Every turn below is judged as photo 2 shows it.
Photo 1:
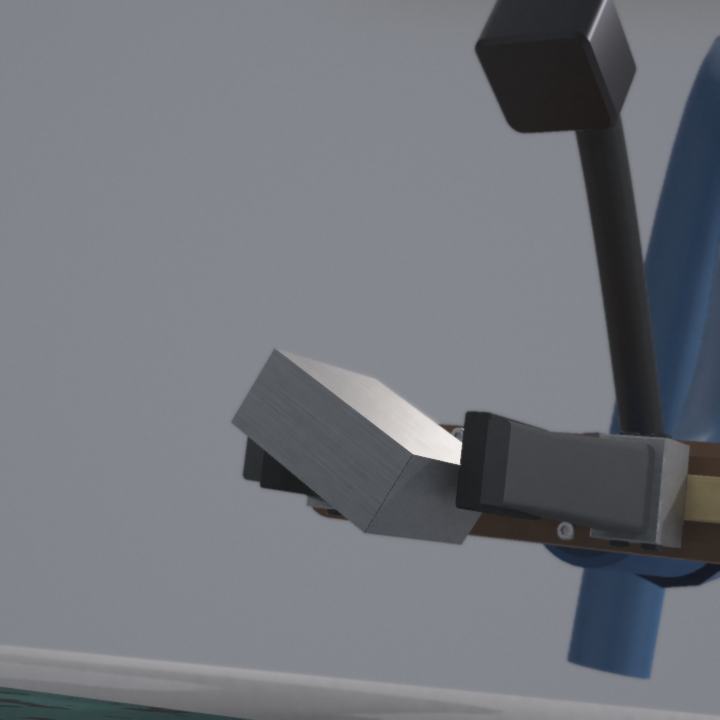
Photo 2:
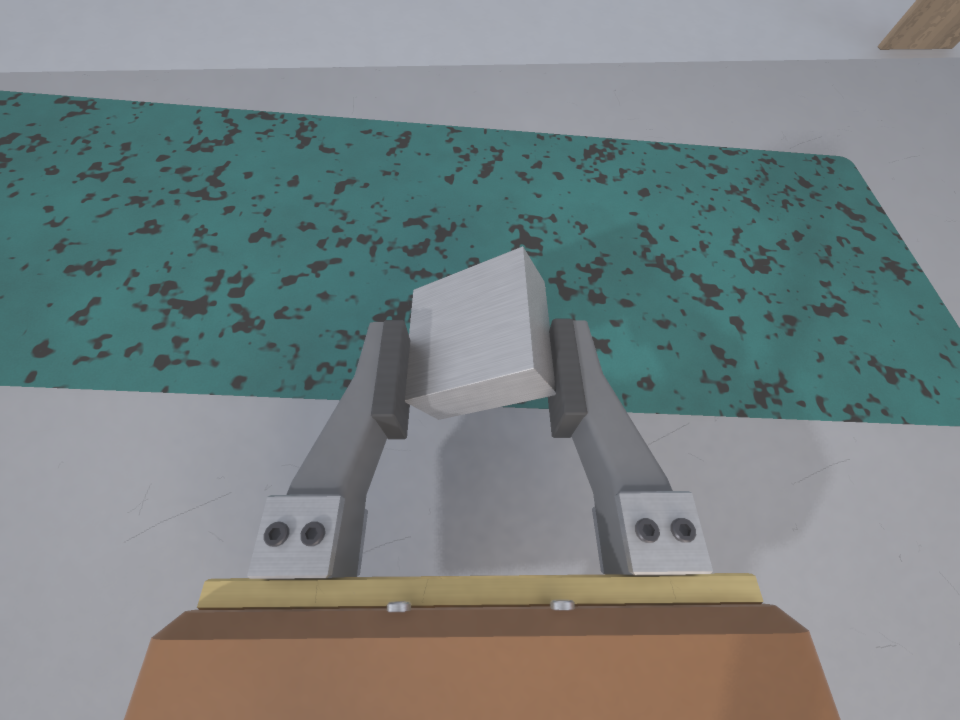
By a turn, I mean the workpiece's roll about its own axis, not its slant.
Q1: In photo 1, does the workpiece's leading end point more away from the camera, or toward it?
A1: toward
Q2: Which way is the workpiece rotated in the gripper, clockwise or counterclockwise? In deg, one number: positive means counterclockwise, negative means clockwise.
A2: 29
